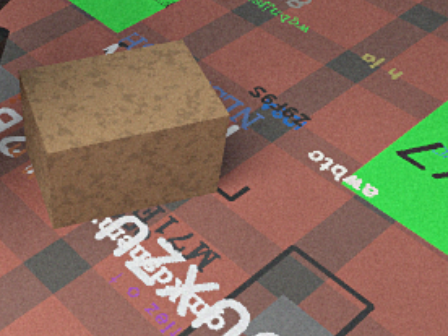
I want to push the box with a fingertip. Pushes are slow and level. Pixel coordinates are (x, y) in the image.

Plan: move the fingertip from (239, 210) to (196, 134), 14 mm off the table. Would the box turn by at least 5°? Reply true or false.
true

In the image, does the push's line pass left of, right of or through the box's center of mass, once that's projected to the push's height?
Right of it

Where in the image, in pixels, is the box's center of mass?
(119, 132)

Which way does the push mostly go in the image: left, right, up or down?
up
